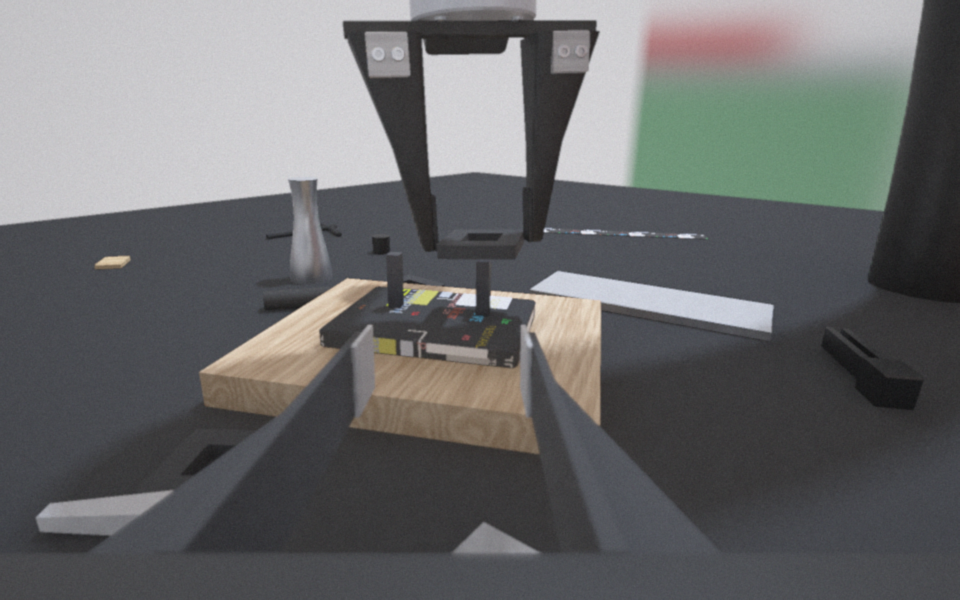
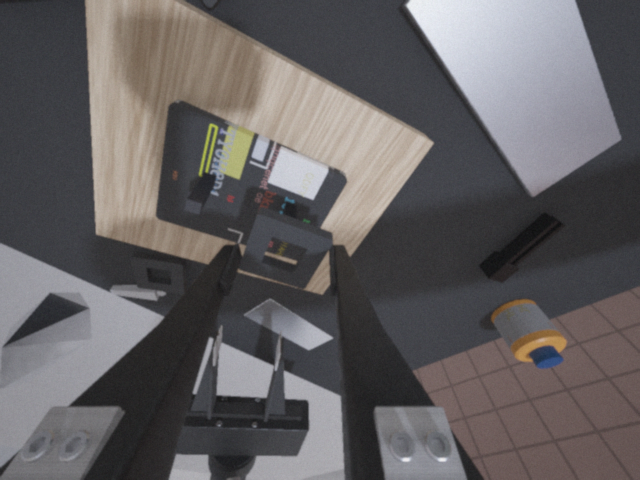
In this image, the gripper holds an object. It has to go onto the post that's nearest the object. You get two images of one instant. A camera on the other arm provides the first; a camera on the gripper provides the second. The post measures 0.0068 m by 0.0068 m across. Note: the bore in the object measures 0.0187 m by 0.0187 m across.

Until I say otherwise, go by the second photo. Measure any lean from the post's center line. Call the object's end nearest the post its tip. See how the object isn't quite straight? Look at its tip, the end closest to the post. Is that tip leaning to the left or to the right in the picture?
Right
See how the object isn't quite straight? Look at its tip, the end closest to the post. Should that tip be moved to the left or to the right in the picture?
Left
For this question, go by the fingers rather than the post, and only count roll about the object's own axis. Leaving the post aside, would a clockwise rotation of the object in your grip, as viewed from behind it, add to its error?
Yes
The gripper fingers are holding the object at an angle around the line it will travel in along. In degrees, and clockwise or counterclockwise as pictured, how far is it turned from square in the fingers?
24.3 degrees, clockwise
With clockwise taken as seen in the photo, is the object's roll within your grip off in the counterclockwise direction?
No
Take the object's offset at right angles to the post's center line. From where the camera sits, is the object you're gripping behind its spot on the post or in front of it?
Behind
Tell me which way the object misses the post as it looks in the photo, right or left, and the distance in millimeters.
Left, 1 millimeter
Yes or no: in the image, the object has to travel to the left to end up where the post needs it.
No
